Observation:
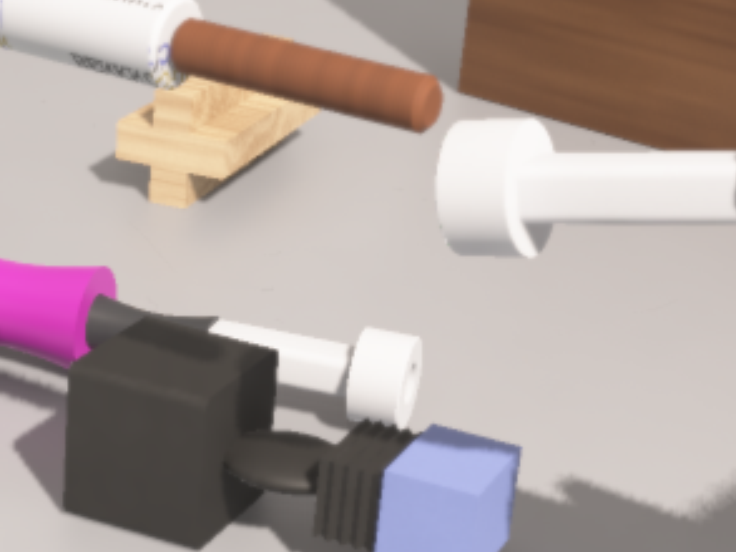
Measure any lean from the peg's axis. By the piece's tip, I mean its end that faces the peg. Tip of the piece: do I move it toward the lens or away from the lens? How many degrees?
Toward the lens, 2°

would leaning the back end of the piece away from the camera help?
yes

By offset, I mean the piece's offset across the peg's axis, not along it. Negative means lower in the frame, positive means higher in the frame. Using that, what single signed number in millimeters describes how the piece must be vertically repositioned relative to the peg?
+8 mm

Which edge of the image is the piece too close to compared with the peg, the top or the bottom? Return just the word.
bottom

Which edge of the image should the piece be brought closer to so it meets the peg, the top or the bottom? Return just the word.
top

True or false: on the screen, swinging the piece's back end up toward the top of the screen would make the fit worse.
True

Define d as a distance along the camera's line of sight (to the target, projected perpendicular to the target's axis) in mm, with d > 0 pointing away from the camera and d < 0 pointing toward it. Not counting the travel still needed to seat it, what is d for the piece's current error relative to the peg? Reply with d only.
9

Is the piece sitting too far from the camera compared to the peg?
Yes

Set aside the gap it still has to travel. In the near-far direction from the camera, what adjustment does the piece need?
Move it nearer the camera.
